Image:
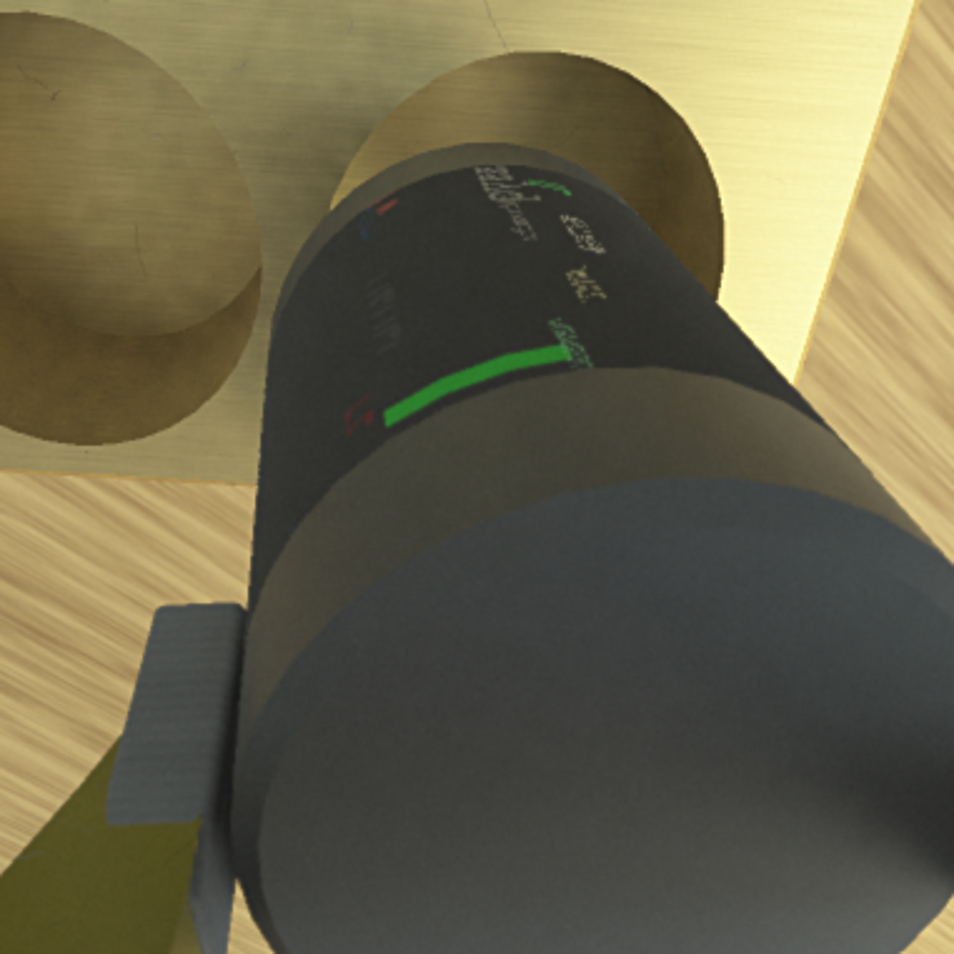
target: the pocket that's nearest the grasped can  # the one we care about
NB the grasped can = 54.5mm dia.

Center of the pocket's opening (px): x=519, y=285
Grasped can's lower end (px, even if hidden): x=470, y=364
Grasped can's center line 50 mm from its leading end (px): x=526, y=543
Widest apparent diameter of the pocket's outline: 430 px
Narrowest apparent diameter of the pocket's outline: 392 px
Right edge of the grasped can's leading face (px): x=656, y=308
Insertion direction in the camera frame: [0.00, -0.65, 0.76]
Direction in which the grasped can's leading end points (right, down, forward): [-0.04, -0.63, 0.78]
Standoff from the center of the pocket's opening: 0.011 m
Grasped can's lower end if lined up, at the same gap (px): x=528, y=314
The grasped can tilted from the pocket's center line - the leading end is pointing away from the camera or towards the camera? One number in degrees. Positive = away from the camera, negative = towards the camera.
1
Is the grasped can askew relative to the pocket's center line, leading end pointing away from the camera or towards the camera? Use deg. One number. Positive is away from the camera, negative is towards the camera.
1
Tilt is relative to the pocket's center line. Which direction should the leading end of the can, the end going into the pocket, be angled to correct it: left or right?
right
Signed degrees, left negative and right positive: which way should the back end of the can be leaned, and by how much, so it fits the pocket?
-3°
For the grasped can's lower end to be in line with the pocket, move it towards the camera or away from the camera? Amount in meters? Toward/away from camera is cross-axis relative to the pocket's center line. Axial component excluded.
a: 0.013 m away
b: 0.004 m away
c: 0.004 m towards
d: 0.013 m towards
c
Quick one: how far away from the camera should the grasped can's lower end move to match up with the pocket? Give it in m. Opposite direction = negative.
-0.004
